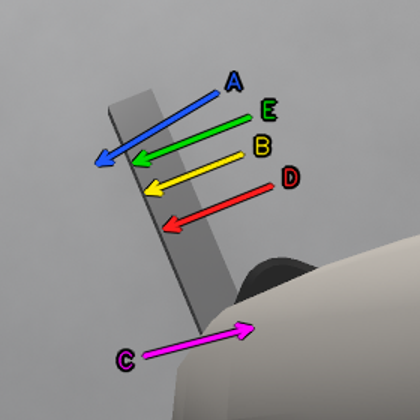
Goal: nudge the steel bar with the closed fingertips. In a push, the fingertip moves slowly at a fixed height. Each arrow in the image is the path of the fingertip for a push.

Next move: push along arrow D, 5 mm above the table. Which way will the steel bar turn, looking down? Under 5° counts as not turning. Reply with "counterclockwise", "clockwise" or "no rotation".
clockwise
